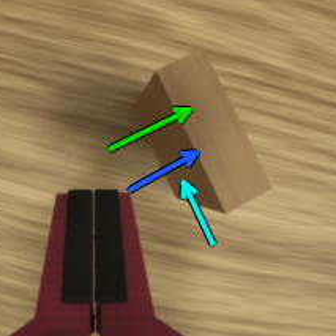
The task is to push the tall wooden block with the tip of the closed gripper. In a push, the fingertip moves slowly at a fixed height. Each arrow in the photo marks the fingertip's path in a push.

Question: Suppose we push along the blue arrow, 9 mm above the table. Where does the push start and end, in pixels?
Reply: From (130, 189) to (196, 153)

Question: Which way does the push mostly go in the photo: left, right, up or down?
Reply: right

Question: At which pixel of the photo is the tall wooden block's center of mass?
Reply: (187, 140)

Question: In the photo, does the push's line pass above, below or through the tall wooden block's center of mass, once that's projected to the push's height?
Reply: Below it

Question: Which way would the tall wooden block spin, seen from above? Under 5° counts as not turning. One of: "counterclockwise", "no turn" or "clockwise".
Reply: counterclockwise
